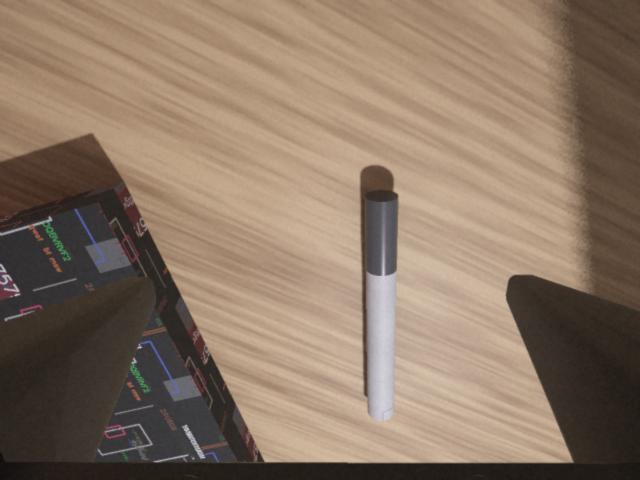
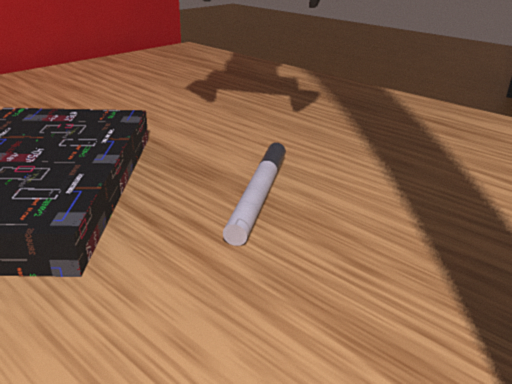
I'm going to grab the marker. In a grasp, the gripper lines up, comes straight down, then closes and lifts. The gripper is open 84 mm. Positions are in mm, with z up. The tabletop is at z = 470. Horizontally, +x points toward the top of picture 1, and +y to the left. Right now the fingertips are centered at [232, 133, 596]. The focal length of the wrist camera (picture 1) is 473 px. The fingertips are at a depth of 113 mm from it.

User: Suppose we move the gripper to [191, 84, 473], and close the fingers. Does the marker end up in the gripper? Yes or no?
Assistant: Yes

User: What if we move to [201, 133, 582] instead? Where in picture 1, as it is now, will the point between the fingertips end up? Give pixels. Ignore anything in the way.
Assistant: [328, 353]

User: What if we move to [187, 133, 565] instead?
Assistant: [328, 353]

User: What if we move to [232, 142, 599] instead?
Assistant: [292, 295]

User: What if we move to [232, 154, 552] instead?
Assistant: [264, 215]
